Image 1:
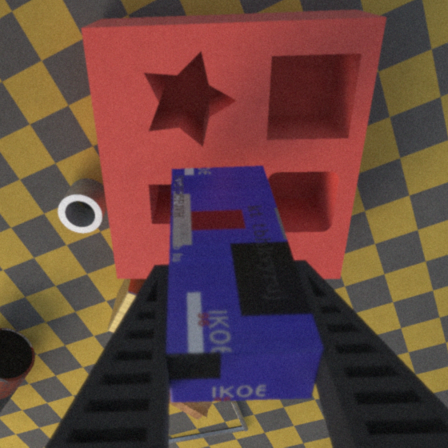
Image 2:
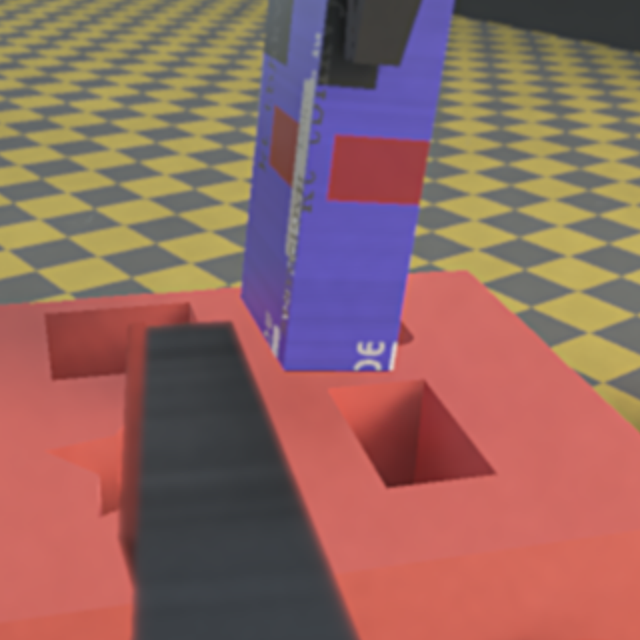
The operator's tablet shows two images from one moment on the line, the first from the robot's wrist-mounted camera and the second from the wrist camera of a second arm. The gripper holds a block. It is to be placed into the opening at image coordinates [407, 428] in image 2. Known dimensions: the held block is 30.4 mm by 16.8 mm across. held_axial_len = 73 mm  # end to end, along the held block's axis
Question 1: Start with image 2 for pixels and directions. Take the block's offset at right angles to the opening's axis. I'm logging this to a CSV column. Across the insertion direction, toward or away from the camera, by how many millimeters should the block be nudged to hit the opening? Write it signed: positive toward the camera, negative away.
5.1

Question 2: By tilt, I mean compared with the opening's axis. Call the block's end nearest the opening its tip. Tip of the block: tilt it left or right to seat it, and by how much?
Right by 5°

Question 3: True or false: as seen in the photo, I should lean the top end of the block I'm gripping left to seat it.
True

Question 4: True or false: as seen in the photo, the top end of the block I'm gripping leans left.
False

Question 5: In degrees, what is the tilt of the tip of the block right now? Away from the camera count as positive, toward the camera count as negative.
-5°

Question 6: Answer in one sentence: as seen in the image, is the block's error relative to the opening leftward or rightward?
Its error is leftward.
